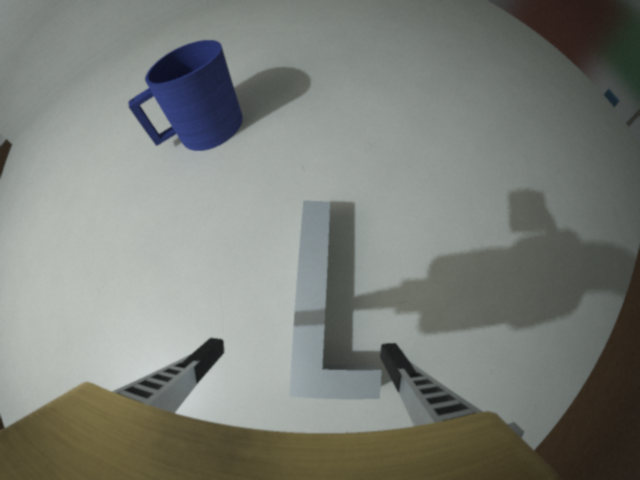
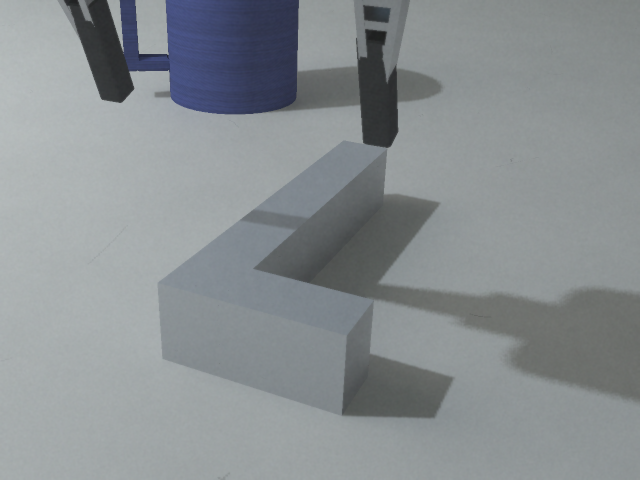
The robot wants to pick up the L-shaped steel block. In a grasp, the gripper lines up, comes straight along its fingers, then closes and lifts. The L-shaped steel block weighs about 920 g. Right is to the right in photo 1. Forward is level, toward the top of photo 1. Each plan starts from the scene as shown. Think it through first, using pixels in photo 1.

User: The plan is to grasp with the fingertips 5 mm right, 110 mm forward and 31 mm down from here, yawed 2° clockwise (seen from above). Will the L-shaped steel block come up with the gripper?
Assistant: Open fingertips: [258, 192] and [368, 197]
Their height above the table: 43 mm
Way in: clear.
Between the pads: nothing. They close 14 mm short of it.
Answer: No

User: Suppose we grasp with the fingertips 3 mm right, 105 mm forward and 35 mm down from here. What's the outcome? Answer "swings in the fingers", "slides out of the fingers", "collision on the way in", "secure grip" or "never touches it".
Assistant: Open fingertips: [256, 203] and [364, 204]
Their height above the table: 38 mm
Way in: clear.
Between the pads: nothing. They close 9 mm short of it.
Answer: never touches it

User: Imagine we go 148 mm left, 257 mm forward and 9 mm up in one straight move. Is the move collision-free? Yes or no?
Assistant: Path of the gripper's tip: [300, 351] to [174, 69]
Height above the table: 74 mm to 83 mm
After 235 mm, a finger hits the mug at [143, 100].
Answer: No

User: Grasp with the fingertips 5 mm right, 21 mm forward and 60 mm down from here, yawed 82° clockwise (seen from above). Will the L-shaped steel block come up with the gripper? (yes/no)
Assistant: Open fingertips: [306, 265] and [320, 372]
Their height above the table: 13 mm
Way in: a finger hits the L-shaped steel block at [307, 378].
Answer: no

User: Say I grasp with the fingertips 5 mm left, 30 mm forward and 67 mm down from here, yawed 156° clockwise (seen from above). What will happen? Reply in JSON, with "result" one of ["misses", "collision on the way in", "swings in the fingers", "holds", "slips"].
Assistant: Open fingertips: [252, 326] and [349, 286]
Their height above the table: 7 mm
Way in: clear.
The fingers overlap it by 24 mm from their tips.
Width at the pads: 28 mm
Once gripped, the pads press on it about 20° from head-on.
Weight: about 920 g
Center of mass: [319, 315]
That's more twist than the pads can resist.
Answer: {"result": "swings in the fingers"}
